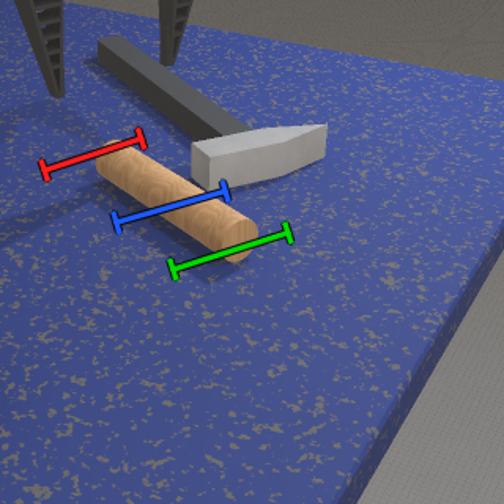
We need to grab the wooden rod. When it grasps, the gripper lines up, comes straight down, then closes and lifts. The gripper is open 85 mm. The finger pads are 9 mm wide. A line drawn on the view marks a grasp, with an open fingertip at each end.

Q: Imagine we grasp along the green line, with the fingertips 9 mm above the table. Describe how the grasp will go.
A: It's held firmly, and lifts cleanly.
